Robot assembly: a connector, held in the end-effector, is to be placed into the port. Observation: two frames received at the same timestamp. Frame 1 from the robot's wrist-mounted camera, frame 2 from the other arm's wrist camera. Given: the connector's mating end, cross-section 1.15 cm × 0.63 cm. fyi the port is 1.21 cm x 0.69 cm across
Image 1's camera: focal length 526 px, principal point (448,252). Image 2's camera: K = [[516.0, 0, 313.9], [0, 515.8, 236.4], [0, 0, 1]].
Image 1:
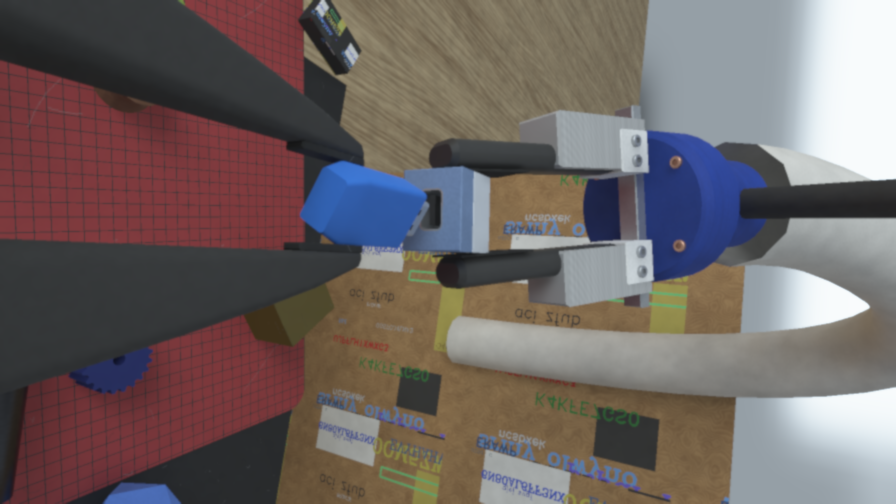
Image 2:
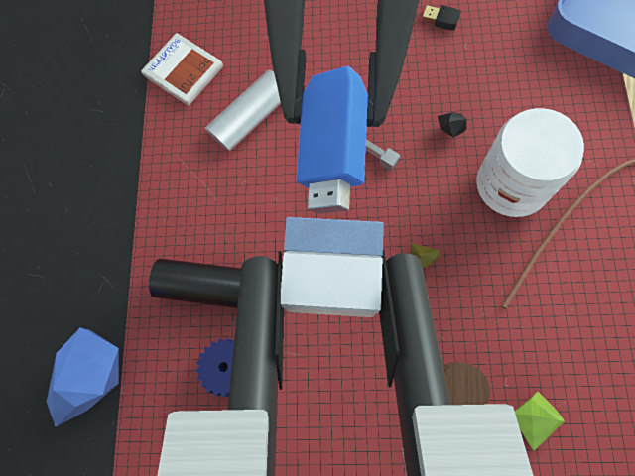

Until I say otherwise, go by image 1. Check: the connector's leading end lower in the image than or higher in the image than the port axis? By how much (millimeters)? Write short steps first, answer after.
Tip at (413,215), port at (431,209)
Gap along the axis ≈ 5.9 mm
Pushed straight in, it lands at (423,217)
Its miss has a component of 9.2 px toward the bottom of the picture
Scale that way ≈ 3.21 px/mm
Offset = 9.2 / 3.21 = 2.9 mm
Final answer: lower, 2.9 mm
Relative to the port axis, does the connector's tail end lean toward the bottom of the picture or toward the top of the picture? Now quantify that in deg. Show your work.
Tip at (413,215)
30 mm back along its center line: (355,205)
If it were straight, that would be at (355,205)
The difference has a component of 0.0 px toward the bottom of the picture
At about 3.98 px/mm, that's 0.0 / 3.98 = 0.0 mm
Its tail end leans asin(0.0 / 30) = 0° that way
Final answer: 0°
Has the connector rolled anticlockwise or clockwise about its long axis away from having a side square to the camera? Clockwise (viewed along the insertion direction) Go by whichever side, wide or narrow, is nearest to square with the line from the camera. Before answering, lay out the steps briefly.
Across its tip, its midline runs from (404,232) to (422,199)
Square to the camera, that would run from (410,234) to (416,196)
So it's rolled about 22° clockwise
Final answer: clockwise
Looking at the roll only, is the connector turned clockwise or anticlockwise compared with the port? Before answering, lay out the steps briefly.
Across its tip, its midline runs from (404,232) to (422,199)
Matched to the port, that would run from (413,234) to (414,196)
So it's rolled about 32° clockwise
Final answer: clockwise
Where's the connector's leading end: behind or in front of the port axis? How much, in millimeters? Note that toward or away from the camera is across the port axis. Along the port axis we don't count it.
behind, 2.3 mm
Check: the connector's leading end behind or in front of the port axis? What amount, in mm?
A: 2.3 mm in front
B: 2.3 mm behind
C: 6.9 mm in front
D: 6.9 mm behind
B
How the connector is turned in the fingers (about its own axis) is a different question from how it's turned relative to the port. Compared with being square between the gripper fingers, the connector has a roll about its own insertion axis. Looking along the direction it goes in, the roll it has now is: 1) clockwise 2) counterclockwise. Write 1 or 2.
1
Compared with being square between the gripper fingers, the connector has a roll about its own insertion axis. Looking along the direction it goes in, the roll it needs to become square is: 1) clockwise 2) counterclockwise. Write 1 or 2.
2
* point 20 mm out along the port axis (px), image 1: (397,202)
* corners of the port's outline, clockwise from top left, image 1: (421,190), (441,189), (440,229), (421,229)
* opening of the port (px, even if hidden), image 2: (335,227)
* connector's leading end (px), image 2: (328,210)
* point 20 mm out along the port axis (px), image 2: (338,161)
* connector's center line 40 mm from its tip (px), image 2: (335,84)
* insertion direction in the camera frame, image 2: [-0.06, 0.98, -0.20]
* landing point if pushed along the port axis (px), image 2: (326,229)
